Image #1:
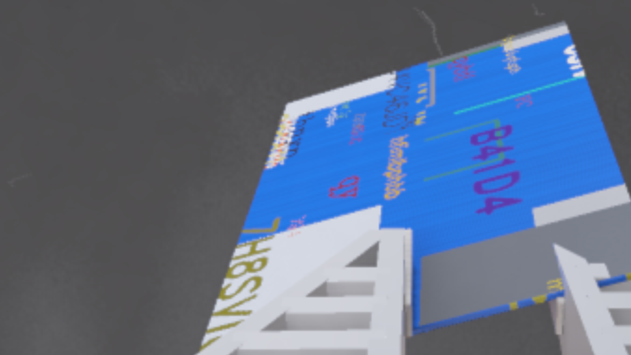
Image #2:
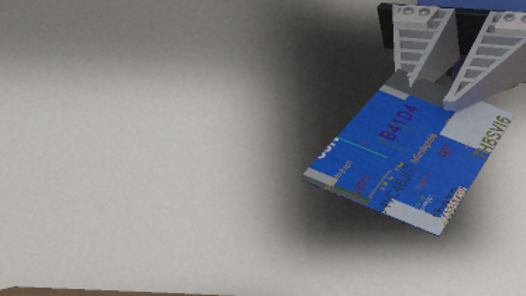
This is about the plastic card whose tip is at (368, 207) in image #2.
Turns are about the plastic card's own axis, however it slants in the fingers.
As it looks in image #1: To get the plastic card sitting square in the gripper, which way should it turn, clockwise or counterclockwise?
Clockwise
